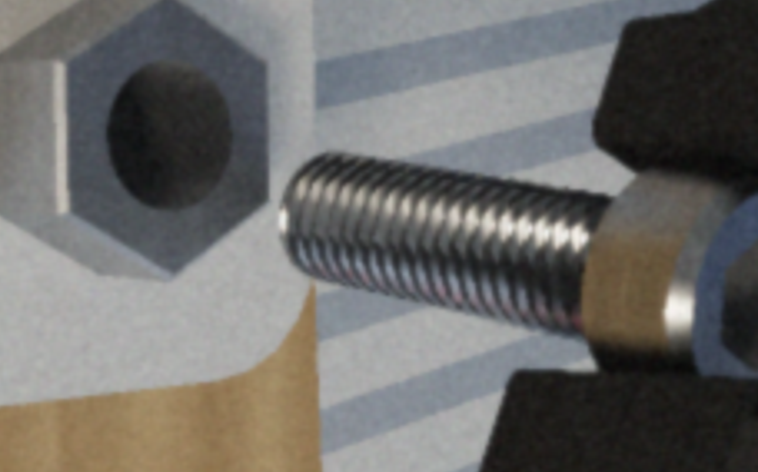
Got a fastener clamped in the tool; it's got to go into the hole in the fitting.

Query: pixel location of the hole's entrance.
(170, 135)

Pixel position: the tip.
(326, 215)

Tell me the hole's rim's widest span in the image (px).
151 px

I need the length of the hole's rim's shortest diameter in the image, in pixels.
125 px

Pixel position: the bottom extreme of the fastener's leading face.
(319, 279)

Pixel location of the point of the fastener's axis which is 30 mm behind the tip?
(721, 293)

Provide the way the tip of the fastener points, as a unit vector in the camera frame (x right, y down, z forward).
[-0.69, -0.15, 0.70]

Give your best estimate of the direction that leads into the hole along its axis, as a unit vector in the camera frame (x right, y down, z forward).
[-0.68, -0.07, 0.73]

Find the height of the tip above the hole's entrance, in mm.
3.4 mm

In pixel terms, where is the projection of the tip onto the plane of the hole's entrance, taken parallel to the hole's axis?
(291, 213)

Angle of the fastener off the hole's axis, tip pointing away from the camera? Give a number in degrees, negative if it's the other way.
-2

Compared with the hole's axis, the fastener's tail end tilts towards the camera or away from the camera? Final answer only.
away

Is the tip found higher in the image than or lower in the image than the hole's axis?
lower

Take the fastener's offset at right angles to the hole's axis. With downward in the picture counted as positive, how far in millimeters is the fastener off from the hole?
+4.2 mm

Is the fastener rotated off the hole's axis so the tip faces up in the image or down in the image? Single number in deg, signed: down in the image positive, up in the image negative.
-5

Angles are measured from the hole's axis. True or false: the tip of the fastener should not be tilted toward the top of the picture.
True

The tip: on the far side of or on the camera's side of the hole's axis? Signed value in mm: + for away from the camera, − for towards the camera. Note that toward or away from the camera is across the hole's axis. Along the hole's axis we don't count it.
9.0

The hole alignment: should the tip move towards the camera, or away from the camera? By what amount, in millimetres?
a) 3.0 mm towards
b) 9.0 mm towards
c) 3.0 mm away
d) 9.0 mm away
b
